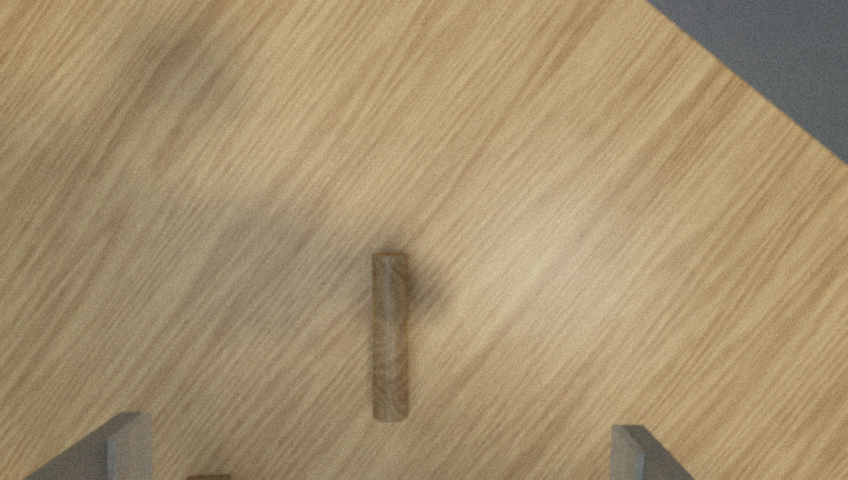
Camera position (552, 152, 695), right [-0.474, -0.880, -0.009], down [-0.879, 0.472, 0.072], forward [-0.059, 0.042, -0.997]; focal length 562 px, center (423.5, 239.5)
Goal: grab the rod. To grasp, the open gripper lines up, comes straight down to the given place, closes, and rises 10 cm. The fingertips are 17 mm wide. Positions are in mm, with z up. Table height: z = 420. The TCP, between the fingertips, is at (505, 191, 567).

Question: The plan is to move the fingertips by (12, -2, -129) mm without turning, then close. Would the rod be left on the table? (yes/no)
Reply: yes
